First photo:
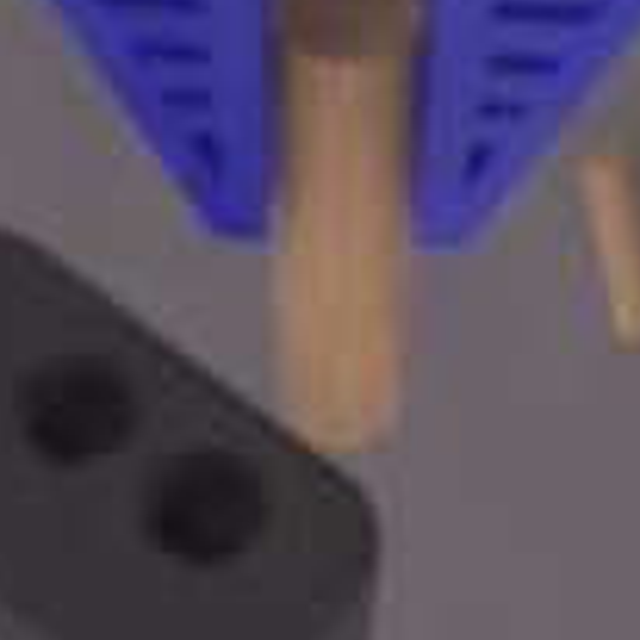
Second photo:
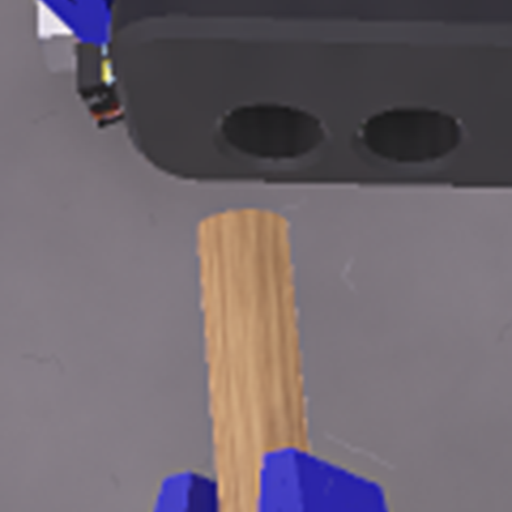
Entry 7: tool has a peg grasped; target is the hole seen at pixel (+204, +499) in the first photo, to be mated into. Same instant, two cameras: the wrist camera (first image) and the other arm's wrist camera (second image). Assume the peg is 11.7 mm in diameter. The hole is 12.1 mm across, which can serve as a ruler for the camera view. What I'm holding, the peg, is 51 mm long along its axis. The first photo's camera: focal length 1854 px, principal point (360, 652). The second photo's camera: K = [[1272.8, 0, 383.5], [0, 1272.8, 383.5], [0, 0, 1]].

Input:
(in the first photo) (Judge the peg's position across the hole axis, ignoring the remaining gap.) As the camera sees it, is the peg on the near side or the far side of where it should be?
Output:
the far side
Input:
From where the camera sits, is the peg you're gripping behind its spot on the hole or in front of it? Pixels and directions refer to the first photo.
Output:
Behind
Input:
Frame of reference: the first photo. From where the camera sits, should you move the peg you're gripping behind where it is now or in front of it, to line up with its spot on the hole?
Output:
In front
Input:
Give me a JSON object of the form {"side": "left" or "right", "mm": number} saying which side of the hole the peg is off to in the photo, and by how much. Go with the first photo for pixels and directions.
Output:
{"side": "right", "mm": 13.9}
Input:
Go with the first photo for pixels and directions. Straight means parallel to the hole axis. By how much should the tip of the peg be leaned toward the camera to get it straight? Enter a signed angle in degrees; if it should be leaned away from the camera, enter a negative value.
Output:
-11°
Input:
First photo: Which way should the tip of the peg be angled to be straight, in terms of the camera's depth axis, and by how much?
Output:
Away from the camera, 11°
